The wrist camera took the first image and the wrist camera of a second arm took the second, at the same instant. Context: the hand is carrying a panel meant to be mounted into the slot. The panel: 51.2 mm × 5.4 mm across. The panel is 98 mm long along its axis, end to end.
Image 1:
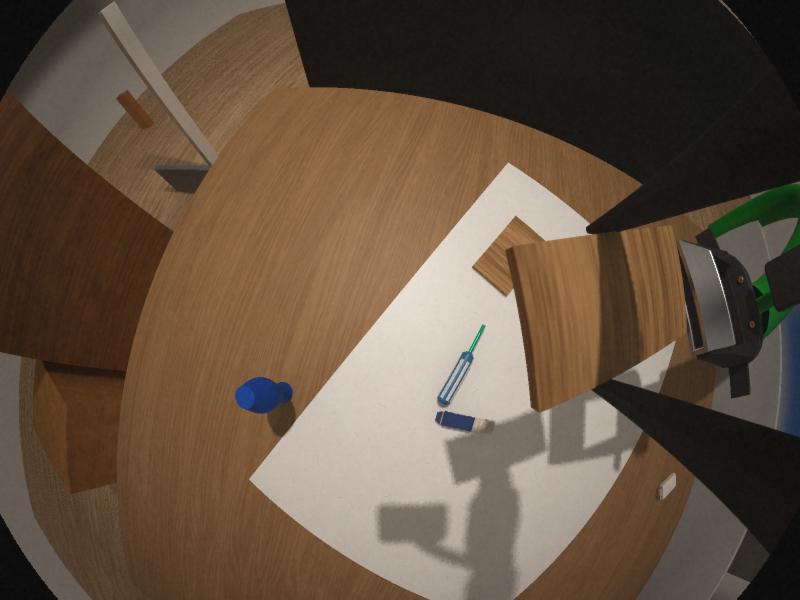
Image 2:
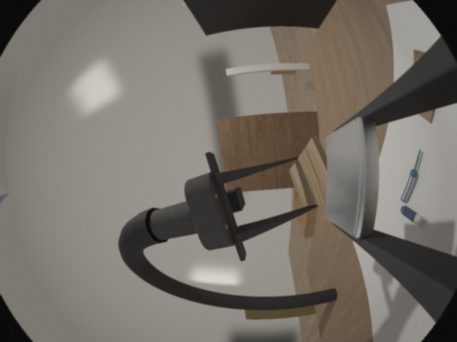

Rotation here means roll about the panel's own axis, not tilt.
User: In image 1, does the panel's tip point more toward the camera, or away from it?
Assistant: Away

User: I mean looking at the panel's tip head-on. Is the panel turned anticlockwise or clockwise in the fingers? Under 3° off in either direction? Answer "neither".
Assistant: neither

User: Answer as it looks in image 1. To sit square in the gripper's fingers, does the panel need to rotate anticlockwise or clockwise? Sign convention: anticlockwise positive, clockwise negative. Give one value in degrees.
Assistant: -1
